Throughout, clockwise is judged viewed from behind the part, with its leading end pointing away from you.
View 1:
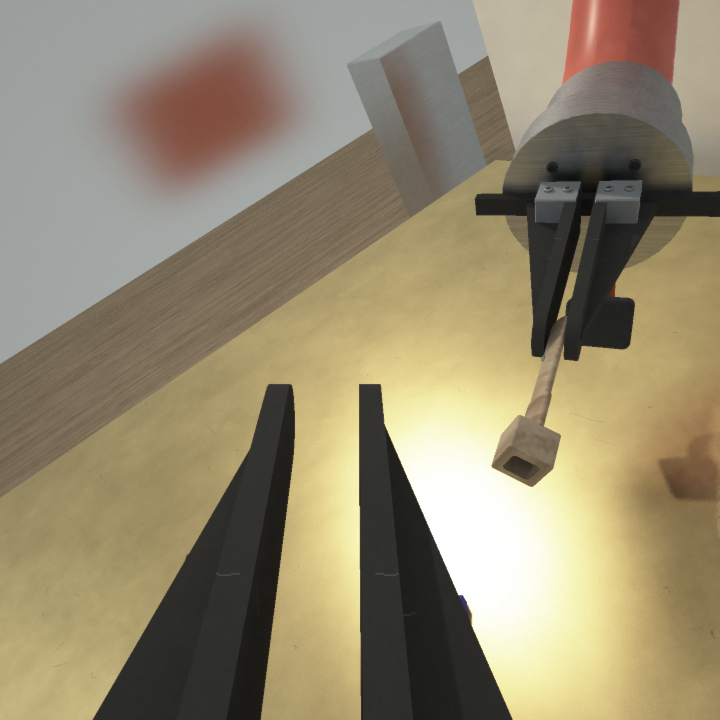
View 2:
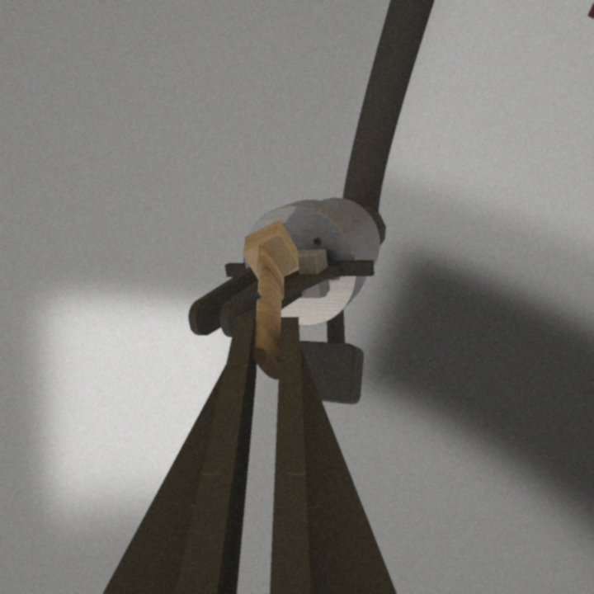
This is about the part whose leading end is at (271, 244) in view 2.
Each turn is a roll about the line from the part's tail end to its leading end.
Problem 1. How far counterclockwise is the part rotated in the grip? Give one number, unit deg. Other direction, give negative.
28
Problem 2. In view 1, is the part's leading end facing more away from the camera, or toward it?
Toward
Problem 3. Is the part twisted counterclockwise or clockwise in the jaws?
Counterclockwise
